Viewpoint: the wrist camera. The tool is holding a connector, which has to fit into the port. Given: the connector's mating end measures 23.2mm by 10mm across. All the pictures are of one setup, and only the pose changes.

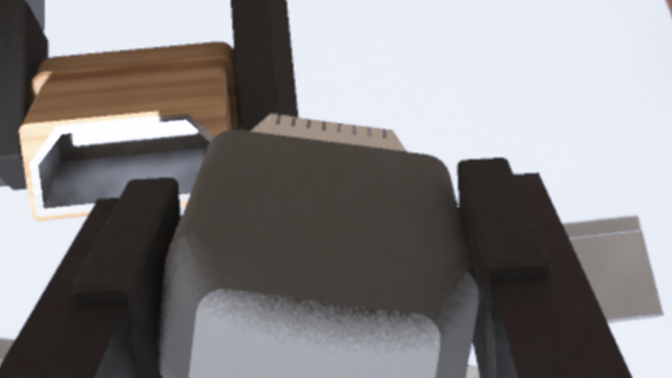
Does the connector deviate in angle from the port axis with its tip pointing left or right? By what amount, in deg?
6.5° right
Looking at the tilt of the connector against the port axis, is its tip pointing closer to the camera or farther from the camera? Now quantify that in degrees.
2.9° farther
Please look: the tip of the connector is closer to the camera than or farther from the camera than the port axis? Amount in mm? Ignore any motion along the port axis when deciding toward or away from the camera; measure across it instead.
2.7 mm closer
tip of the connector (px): (327, 156)
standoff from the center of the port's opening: 4.8 mm

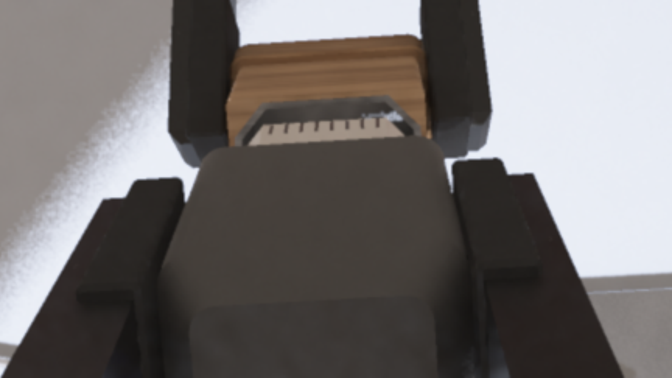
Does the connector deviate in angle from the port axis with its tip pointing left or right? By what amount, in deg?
0.0°
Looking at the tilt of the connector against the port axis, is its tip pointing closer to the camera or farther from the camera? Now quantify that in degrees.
0.0°
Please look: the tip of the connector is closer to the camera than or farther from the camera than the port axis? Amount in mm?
0.0 mm
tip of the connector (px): (327, 156)
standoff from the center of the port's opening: 5.4 mm

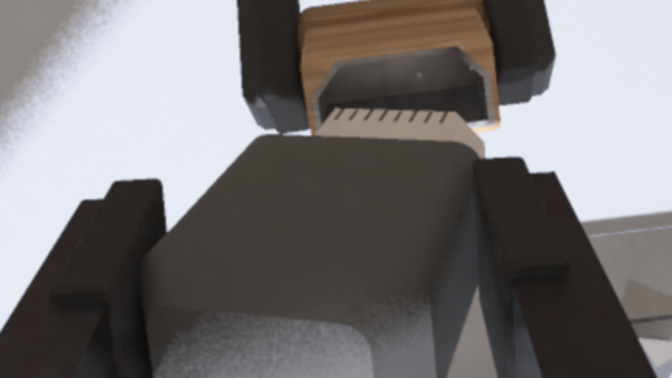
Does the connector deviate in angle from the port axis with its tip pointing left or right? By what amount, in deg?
17.4° right
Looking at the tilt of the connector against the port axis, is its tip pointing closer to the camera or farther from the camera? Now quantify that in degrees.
0.3° closer
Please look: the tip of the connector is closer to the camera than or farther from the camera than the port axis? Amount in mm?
2.3 mm farther
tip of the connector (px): (398, 145)
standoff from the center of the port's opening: 12.4 mm

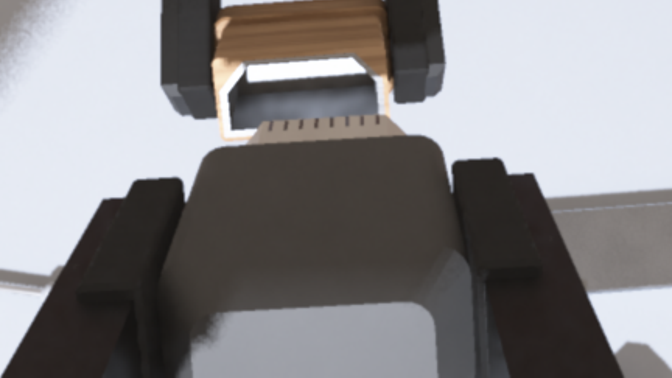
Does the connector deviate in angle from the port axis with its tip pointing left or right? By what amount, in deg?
1.6° right
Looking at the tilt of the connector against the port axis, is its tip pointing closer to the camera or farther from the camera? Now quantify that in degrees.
2.6° farther
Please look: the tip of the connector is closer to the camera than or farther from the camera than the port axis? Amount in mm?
2.5 mm closer
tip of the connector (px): (327, 152)
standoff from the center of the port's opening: 27.0 mm

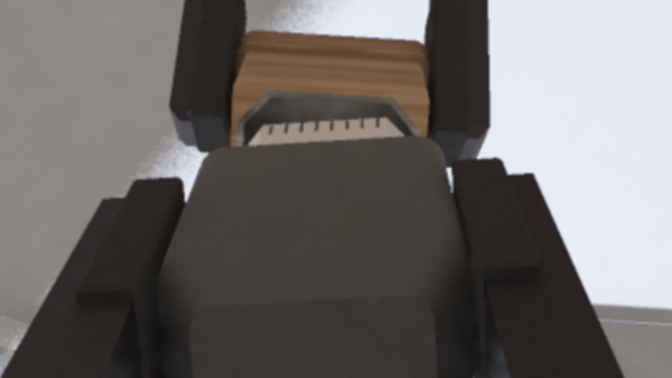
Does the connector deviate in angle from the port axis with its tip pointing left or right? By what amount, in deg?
0.0°
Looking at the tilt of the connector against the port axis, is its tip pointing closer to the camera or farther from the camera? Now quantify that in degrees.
0.0°
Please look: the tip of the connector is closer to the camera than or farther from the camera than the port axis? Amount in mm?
0.1 mm farther
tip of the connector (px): (327, 156)
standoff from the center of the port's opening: 7.2 mm
